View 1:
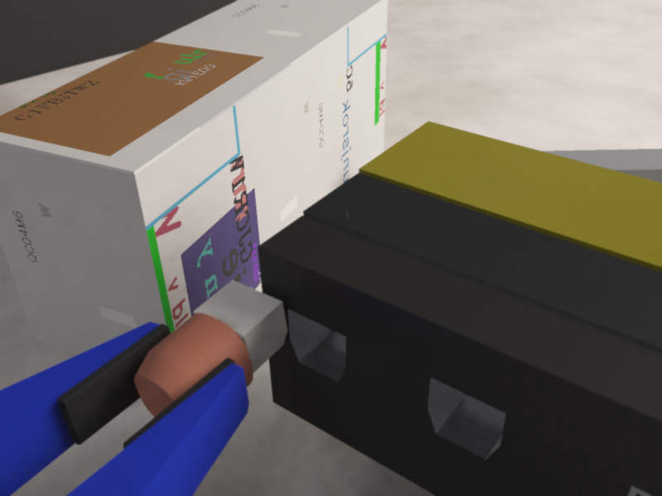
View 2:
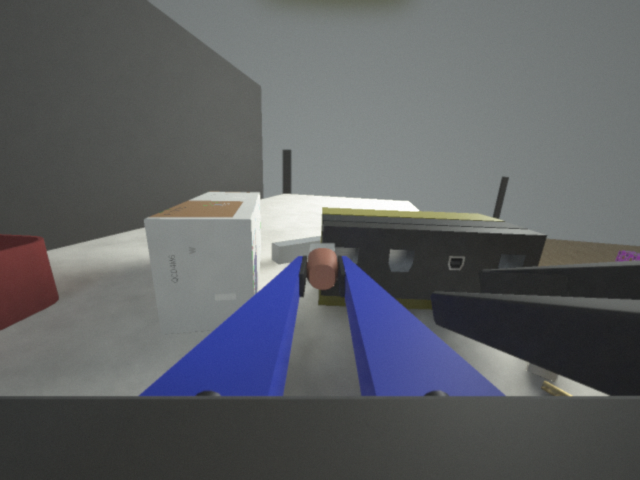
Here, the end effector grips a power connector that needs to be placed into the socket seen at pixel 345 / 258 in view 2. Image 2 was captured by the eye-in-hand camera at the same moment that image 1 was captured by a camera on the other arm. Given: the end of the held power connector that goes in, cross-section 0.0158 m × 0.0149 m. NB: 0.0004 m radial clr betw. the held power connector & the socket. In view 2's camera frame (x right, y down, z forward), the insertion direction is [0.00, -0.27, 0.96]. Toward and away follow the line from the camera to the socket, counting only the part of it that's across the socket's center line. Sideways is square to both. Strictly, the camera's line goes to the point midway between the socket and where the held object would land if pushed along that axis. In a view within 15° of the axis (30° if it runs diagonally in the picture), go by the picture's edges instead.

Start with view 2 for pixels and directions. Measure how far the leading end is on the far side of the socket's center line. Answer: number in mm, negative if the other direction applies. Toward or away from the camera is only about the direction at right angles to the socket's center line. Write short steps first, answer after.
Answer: View 2: leading end at x=322, y=253, socket at x=345, y=258
View 1: leading end at x=262, y=313, socket at x=317, y=347
Let g be the gap along the axis, d the offset away from view 2's camera, and s the offset to the right in view 2
s ≈ -15.1 mm
In view 2 it looks -7.1 mm out along the axis: 0.35 g + 0.93 d + 0.12 s = -7.1
In view 1 it looks 4.2 mm out along the axis: 0.82 g + 0.4 d - 0.4 s = 4.2
Solving: g = 0.6 mm, d = -5.9 mm
=> -5.9
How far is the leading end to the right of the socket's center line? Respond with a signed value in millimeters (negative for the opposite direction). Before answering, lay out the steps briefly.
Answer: Leading end at x=322, y=253, socket at x=345, y=258
Gap along the axis ≈ 0.7 mm
Pushed straight in, it lands at x=322, y=253
Its miss has a component of 22.4 px to the left
Scale that way ≈ 1.48 px/mm
Offset = 22.4 / 1.48 = 15.1 mm
=> -15.1
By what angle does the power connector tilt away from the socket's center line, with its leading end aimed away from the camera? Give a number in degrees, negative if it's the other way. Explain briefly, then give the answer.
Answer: Leading end at x=322, y=253
30 mm back along its center line: x=322, y=274
If it were straight, that would be at x=322, y=271
The difference has a component of 3.5 px further from the camera
At about 1.66 px/mm, that's 3.5 / 1.66 = 2.1 mm
Its back end leans asin(2.1 / 30) = 4° that way, so its leading end points nearer to the camera
=> -4
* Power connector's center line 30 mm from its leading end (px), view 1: x=170, y=395
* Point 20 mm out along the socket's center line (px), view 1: x=259, y=400
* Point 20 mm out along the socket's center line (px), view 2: x=348, y=270
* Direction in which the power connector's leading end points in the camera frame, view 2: [0.00, -0.34, 0.94]
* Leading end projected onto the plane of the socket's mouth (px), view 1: x=264, y=311
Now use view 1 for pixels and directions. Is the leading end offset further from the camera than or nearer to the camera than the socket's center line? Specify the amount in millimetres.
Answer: Further, 7.2 mm
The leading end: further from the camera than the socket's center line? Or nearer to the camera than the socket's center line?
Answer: Further
